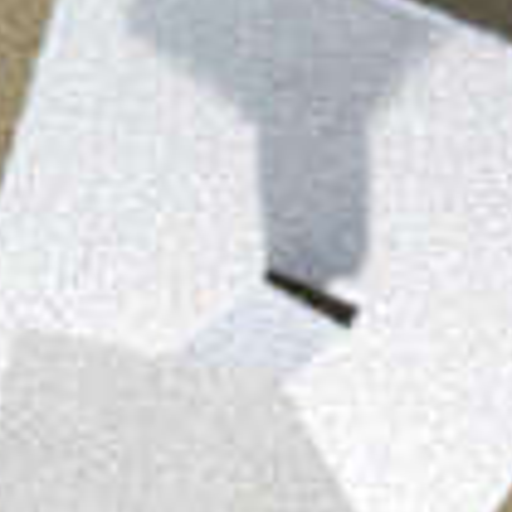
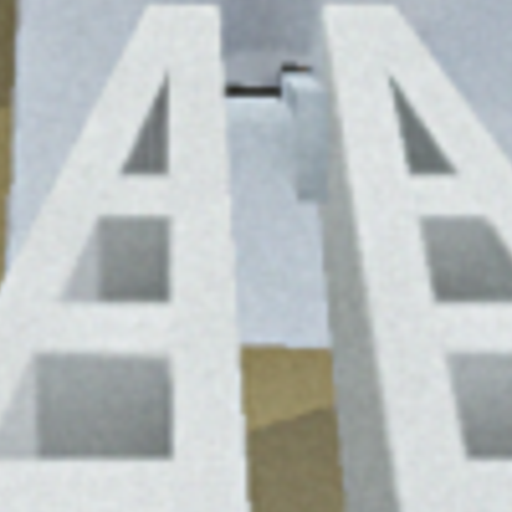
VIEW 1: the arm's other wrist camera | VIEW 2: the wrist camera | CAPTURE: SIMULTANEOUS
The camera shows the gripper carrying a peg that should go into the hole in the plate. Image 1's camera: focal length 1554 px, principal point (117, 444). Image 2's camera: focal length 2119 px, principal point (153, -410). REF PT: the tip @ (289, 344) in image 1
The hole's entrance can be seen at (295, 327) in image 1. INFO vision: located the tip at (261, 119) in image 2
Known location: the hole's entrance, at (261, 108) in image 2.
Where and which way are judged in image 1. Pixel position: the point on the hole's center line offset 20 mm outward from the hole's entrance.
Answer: (239, 482)
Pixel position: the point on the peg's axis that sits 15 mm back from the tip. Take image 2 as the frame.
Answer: (267, 132)
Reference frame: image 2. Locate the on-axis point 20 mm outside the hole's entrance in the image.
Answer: (275, 209)
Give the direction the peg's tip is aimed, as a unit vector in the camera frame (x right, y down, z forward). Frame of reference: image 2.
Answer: [0.02, 0.18, 0.98]
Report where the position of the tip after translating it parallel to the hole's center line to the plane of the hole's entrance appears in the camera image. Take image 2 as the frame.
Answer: (260, 108)
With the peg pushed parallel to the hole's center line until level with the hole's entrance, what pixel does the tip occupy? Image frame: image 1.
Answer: (295, 327)
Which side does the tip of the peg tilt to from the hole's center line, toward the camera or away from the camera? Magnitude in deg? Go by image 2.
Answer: 17° away
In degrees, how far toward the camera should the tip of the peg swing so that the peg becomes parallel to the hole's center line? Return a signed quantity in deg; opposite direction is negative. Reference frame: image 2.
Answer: 17
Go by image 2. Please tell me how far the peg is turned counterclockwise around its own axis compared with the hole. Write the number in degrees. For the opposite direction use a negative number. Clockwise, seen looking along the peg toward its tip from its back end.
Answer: 3
